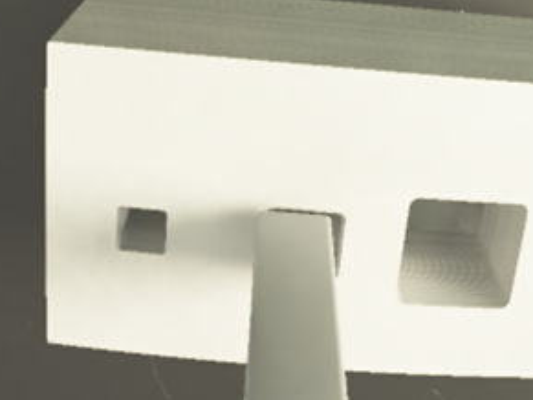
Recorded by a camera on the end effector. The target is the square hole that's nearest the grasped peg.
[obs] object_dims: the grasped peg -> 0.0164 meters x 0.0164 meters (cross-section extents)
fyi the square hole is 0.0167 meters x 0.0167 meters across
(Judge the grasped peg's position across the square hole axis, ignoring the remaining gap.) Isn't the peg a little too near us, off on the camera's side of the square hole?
Yes
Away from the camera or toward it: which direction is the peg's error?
Toward the camera.
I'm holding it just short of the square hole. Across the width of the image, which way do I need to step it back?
To the right.
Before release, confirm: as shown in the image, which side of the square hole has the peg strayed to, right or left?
Left
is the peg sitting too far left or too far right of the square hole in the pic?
too far left
